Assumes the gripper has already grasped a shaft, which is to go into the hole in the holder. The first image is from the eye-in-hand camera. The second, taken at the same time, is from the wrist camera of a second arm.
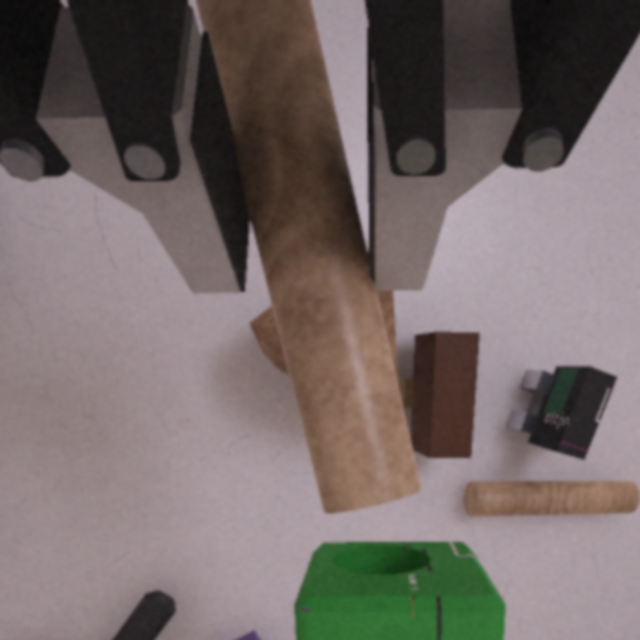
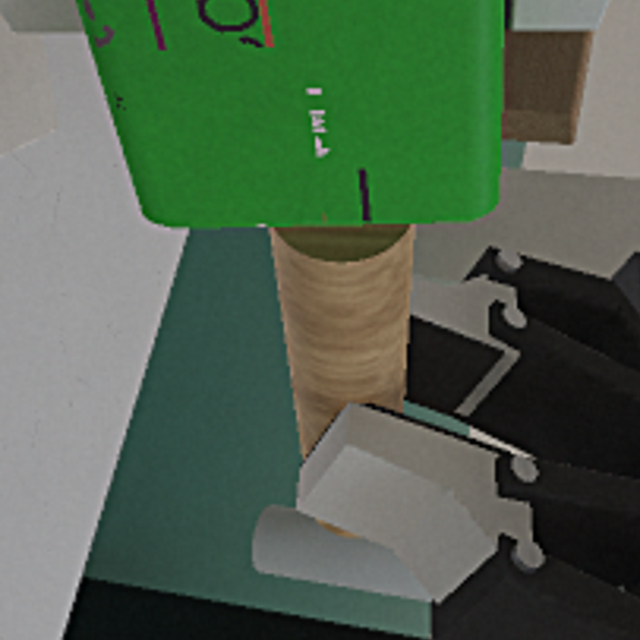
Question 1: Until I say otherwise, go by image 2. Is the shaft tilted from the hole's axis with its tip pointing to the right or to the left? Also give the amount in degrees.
right, 3°
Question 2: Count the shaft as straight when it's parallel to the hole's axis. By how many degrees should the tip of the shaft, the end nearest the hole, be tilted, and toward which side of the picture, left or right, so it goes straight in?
3° to the left
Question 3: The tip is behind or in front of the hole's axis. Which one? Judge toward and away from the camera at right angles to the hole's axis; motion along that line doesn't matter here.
behind
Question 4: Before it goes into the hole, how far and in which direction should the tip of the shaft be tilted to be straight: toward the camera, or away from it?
14° away from the camera
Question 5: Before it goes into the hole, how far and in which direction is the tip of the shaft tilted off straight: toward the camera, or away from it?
14° toward the camera
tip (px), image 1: (372,500)
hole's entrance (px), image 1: (381,558)
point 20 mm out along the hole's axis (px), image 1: (380,452)
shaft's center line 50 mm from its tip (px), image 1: (302,208)
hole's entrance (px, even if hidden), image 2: (299,123)
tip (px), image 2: (341,201)
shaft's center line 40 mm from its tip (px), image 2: (348,368)
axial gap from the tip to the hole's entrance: 11.9 mm
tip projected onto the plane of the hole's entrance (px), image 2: (330,114)
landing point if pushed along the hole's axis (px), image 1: (373,564)
